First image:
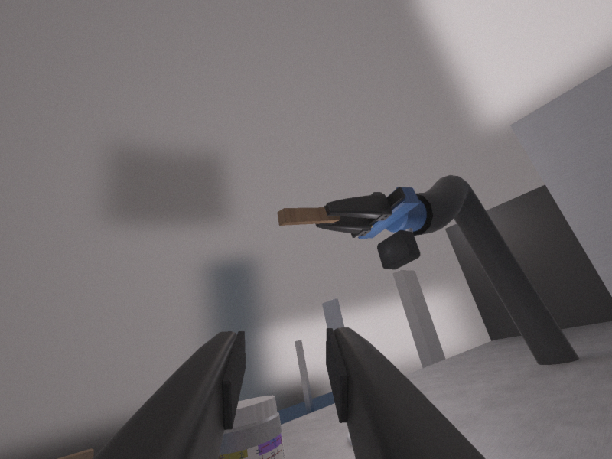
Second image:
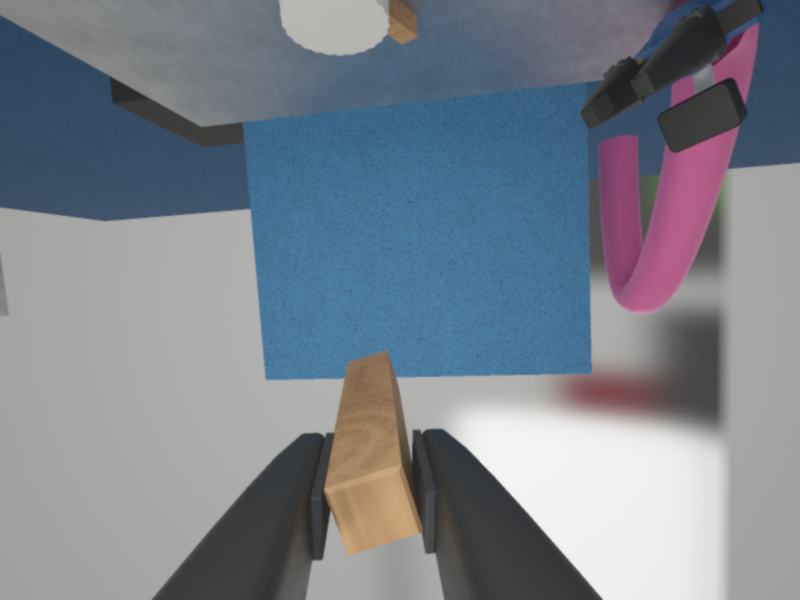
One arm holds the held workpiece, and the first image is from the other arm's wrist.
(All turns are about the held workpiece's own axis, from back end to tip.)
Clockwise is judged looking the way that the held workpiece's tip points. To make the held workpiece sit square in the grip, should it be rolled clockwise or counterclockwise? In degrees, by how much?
clockwise, 17°
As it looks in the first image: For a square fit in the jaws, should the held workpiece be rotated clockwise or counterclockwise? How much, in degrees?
counterclockwise, 17°
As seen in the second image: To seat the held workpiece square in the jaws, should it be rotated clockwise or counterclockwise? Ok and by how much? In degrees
clockwise, 17°
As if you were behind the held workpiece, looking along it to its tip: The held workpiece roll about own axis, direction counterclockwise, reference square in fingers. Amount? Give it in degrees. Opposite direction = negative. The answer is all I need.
17
